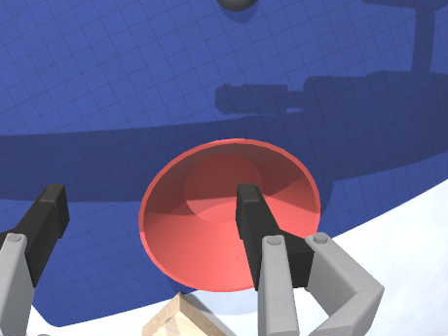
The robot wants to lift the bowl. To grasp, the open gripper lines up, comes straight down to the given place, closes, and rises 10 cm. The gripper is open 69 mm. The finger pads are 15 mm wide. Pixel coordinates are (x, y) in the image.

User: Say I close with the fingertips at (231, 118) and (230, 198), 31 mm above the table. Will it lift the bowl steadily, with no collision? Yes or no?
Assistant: No
